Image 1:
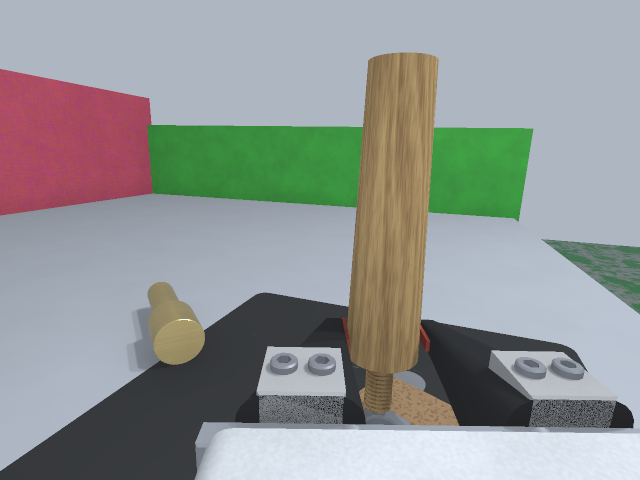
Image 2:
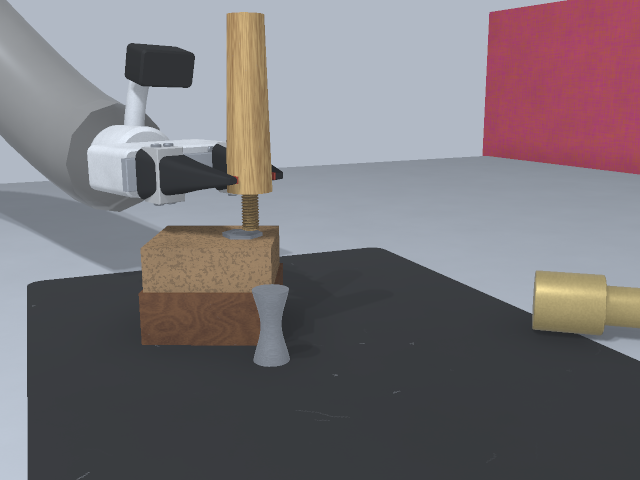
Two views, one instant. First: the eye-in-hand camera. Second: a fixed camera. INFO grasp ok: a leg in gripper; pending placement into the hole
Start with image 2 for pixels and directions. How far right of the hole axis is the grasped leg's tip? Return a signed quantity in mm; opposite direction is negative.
5

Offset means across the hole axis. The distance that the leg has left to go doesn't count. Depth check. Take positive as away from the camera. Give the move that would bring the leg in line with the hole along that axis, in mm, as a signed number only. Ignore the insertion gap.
+6

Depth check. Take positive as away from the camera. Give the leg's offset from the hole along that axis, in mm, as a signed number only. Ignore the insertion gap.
-6

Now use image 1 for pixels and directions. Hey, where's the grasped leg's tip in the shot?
(377, 404)

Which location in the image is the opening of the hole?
(380, 427)

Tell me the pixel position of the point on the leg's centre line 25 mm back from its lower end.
(381, 343)

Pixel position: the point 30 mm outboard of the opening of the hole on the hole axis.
(386, 349)

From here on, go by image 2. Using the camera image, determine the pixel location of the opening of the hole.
(242, 232)

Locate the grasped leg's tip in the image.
(250, 229)

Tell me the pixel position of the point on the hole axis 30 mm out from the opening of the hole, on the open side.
(240, 179)

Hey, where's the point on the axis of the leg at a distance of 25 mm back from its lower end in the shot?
(249, 185)

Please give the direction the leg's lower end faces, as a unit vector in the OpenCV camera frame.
[0.00, 0.98, 0.21]

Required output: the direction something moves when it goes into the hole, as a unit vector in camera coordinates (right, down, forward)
[0.00, 0.98, 0.21]

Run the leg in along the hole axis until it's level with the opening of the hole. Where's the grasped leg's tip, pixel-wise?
(250, 234)

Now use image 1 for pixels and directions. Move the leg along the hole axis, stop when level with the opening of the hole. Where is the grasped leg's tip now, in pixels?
(376, 411)

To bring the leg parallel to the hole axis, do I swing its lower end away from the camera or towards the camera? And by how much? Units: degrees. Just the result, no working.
0.0 deg

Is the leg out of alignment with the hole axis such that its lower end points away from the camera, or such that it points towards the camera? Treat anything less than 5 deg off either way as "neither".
neither
